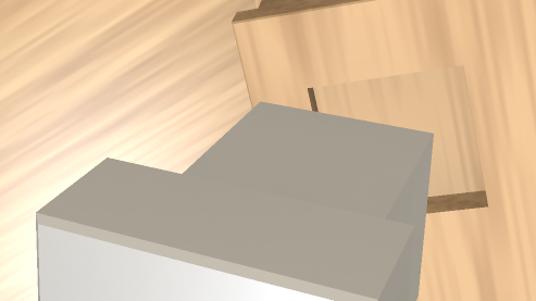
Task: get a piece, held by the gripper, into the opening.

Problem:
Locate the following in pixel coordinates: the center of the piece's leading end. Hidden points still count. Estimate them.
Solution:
(339, 196)
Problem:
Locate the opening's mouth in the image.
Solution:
(397, 147)
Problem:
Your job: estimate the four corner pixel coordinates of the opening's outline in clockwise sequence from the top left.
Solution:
(307, 88), (463, 65), (488, 206), (337, 223)
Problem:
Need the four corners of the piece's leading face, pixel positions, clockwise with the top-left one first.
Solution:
(264, 104), (430, 134), (415, 290), (258, 251)
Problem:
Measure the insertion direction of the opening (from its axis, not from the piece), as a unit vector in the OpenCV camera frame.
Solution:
[0.19, -0.31, 0.93]
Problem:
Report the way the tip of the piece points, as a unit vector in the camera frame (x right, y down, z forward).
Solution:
[0.41, -0.25, 0.88]
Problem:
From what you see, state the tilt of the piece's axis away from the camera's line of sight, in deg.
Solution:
30.4°
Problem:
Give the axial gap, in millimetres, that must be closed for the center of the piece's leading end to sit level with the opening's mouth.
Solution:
30.7 mm
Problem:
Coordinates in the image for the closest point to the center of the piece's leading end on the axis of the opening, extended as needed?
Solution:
(396, 217)
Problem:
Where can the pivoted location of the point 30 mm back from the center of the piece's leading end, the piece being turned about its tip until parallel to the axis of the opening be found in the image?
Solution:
(327, 283)
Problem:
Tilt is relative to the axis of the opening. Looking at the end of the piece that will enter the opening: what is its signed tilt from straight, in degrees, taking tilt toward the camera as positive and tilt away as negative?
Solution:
-1.9°
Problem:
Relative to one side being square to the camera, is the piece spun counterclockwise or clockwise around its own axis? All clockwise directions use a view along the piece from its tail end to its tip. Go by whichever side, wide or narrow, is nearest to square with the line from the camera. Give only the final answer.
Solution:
Counterclockwise
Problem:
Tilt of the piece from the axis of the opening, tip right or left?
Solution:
Right
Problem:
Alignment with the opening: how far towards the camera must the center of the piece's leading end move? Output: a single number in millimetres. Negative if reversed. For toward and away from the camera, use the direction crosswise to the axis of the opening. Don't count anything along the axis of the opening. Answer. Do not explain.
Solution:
-3.1
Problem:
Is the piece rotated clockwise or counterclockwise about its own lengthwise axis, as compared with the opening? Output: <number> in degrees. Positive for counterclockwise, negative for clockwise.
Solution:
-14.2
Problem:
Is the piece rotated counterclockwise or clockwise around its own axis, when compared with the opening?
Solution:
Clockwise
